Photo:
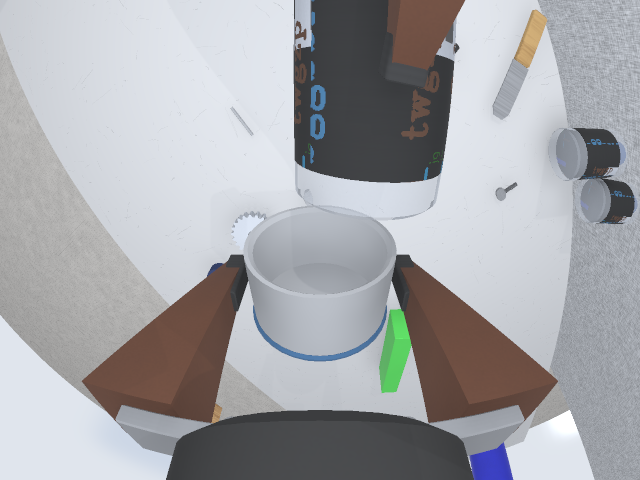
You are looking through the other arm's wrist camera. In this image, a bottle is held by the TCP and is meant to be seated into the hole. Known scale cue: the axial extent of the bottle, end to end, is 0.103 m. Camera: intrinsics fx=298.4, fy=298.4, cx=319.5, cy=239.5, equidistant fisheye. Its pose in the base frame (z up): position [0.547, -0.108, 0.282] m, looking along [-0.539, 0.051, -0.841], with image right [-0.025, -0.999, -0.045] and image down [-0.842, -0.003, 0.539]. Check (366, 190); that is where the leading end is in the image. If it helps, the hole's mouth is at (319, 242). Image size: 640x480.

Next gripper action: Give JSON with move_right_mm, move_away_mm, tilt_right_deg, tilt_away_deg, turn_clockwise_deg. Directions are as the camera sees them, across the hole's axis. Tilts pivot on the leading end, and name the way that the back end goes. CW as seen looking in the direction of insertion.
{"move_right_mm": -18.3, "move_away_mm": -2.3, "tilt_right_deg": 0, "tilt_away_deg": -5, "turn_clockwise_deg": 0}
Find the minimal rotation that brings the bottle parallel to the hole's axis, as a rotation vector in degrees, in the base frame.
[0, -5, 0]
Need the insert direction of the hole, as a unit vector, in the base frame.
[-1.00, 0.03, -0.05]
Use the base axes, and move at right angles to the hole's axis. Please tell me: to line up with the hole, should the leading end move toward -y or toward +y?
+y
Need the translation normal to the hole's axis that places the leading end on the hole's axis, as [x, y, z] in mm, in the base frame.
[0.4, 18.4, 1.5]
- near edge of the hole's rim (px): (312, 290)
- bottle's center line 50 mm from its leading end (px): (373, 63)
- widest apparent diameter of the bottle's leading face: 131 px
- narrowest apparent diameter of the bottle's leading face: 48 px
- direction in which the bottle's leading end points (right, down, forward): [-0.01, 0.86, 0.51]
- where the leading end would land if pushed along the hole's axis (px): (361, 241)
